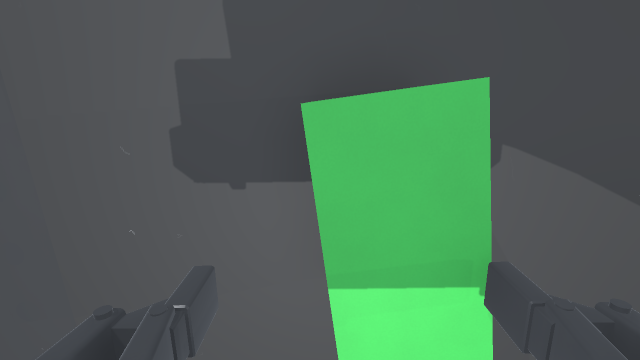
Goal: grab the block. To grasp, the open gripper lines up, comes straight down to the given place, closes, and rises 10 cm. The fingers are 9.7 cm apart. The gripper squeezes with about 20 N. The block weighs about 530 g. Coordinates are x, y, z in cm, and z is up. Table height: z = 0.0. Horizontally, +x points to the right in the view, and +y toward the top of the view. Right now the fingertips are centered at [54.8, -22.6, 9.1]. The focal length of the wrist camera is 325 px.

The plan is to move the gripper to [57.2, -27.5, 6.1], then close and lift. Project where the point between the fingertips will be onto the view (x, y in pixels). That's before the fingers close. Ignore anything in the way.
[393, 341]

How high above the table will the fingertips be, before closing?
6.1 cm

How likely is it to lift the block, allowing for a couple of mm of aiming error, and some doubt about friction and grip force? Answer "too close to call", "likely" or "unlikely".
unlikely
